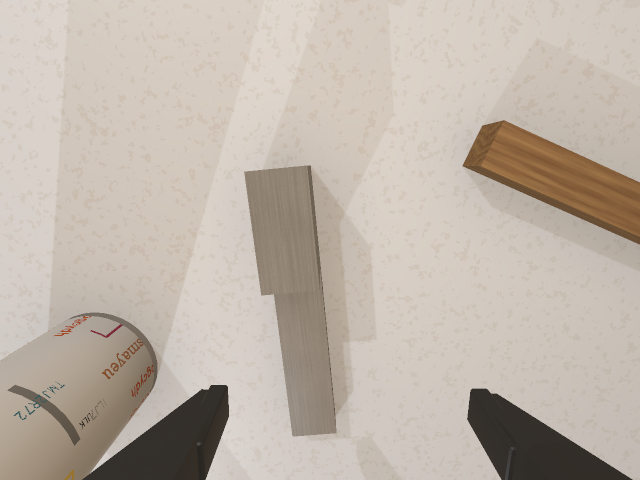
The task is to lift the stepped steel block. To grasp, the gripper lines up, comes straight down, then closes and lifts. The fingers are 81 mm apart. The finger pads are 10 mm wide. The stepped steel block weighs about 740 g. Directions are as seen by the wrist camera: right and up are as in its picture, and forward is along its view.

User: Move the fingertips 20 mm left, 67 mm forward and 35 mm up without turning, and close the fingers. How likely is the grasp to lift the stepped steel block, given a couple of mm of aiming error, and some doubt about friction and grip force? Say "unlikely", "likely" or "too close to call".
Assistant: too close to call
